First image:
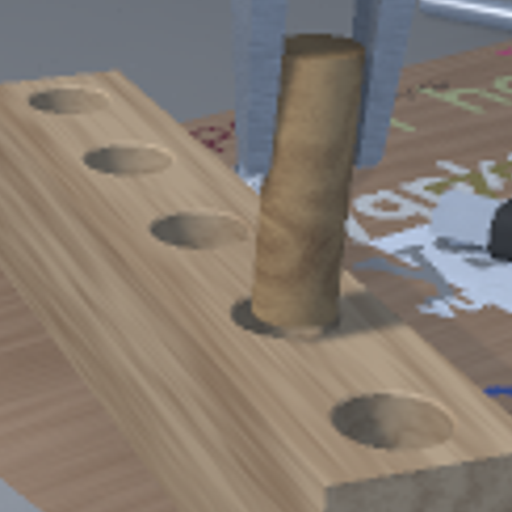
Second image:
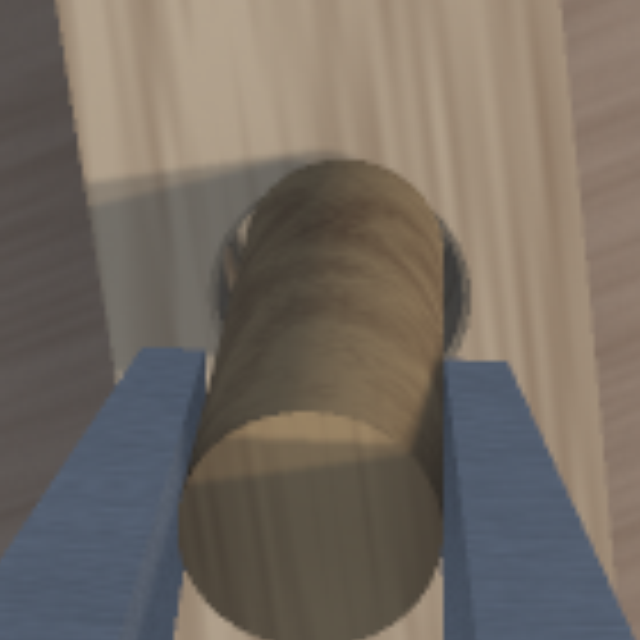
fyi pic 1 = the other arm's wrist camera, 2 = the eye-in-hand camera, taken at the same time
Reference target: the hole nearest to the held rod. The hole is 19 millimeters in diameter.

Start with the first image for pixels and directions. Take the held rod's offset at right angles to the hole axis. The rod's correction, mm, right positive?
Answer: -1 mm
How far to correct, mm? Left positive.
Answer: 1 mm
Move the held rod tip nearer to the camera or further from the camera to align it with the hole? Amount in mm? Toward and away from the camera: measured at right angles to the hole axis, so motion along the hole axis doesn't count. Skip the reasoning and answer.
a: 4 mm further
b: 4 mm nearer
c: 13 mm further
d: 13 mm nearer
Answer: a
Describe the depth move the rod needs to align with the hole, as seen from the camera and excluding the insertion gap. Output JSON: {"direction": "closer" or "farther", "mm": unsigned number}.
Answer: {"direction": "farther", "mm": 4}
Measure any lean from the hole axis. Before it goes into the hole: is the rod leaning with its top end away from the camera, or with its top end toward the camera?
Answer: away
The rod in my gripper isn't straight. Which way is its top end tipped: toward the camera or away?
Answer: Away from the camera.
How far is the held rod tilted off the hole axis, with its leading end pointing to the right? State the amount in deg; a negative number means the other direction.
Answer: -1
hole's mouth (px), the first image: (286, 313)
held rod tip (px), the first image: (293, 310)
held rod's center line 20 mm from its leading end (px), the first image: (304, 201)
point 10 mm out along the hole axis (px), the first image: (290, 261)
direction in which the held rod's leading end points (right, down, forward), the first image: [0.01, 0.86, 0.50]
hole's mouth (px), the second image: (339, 299)
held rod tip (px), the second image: (343, 253)
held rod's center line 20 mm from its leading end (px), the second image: (331, 355)
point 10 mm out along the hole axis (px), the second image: (337, 345)
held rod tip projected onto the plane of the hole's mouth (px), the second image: (344, 241)
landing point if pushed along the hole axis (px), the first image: (292, 325)
